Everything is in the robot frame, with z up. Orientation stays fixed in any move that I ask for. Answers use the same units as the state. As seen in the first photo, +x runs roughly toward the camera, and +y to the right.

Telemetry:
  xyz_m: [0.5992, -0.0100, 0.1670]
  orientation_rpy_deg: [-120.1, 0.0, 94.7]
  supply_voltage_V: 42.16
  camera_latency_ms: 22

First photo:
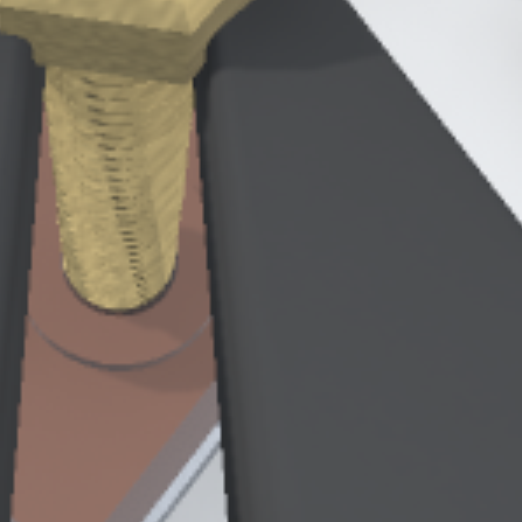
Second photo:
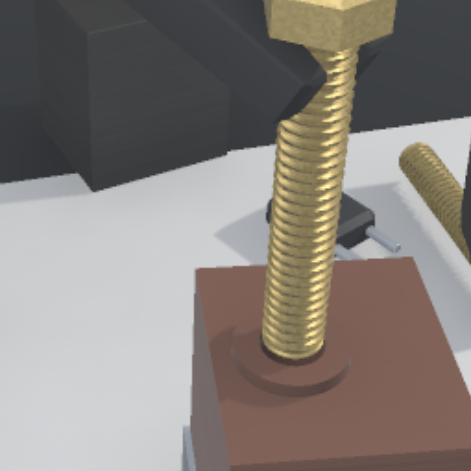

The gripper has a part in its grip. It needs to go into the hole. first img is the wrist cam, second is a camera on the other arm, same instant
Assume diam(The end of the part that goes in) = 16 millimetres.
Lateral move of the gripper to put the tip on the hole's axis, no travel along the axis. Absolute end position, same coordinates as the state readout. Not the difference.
[0.5990, -0.0099, 0.1670]
